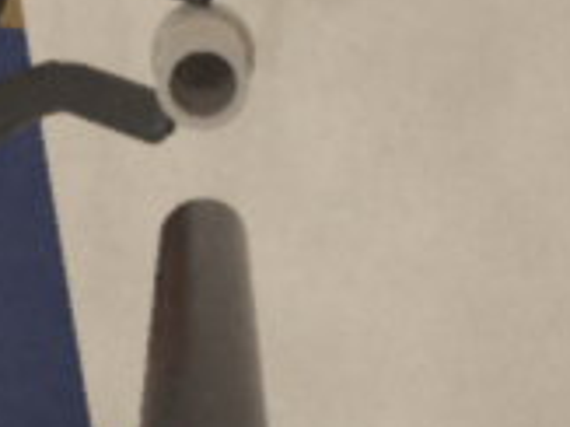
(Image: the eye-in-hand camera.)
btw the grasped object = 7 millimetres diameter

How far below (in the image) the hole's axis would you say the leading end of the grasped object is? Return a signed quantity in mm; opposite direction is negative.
0
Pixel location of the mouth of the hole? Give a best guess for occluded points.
[202, 84]
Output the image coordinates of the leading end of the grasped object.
[203, 240]
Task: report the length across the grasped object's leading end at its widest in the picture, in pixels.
89
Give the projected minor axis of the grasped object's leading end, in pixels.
85
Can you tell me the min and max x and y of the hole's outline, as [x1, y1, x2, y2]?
[168, 50, 237, 118]
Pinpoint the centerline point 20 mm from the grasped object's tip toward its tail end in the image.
[203, 344]
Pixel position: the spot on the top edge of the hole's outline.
[202, 50]
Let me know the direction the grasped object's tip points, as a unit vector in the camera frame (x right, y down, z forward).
[0.01, -0.22, 0.98]
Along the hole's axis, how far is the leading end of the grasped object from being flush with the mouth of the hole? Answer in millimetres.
Hard to tell when looking along the axis: probably 54 to 71 mm. A side view would help.
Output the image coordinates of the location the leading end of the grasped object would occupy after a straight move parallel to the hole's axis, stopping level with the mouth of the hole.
[202, 84]
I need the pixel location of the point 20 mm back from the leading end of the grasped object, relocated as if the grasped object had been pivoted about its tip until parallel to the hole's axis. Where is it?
[203, 344]
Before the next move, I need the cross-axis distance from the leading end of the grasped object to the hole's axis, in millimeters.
0
